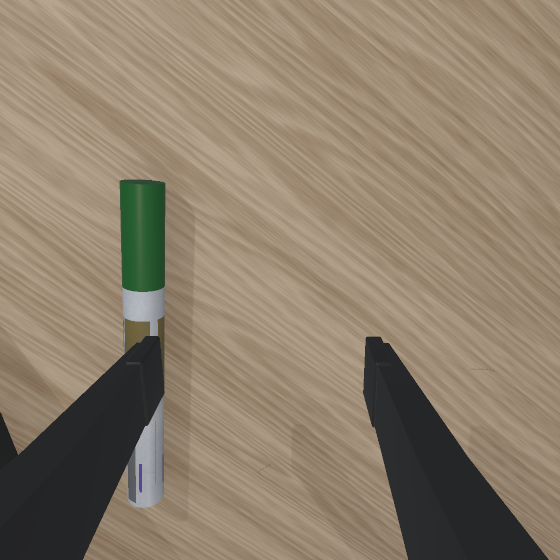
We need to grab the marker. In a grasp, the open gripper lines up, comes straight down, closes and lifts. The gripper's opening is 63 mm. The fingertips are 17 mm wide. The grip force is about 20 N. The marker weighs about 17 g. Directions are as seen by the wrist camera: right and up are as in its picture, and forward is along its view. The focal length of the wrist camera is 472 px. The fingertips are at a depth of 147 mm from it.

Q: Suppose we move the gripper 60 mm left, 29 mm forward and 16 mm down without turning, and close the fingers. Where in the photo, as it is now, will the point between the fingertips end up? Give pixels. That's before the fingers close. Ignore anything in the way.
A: [105, 392]

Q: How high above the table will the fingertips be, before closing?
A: 29 mm

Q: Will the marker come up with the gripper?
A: No.

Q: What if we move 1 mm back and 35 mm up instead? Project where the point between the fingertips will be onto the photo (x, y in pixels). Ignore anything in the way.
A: [262, 254]

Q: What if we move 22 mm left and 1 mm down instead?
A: [192, 369]

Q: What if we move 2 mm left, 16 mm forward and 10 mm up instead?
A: [260, 328]

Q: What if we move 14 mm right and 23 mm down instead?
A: [308, 438]
